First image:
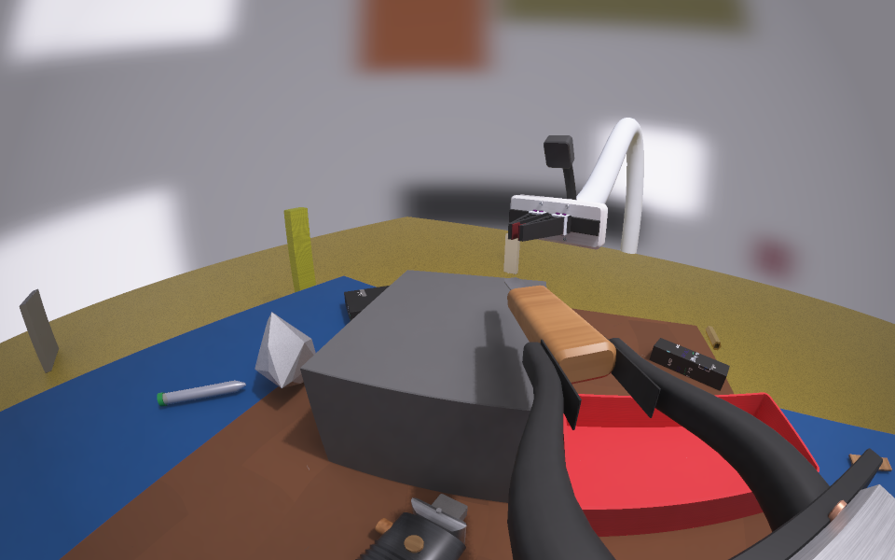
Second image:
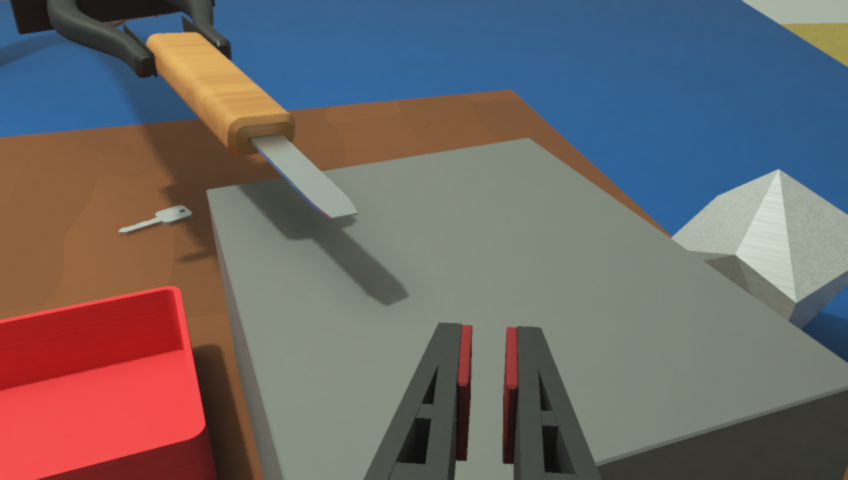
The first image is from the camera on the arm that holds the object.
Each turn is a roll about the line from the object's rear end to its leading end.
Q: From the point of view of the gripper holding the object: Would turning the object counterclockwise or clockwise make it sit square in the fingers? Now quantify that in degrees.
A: clockwise, 7°
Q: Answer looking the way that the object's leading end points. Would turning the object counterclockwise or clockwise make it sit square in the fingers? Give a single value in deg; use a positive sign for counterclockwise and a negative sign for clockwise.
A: -7
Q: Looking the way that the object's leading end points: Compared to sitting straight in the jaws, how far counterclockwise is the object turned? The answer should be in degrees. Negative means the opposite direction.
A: 7
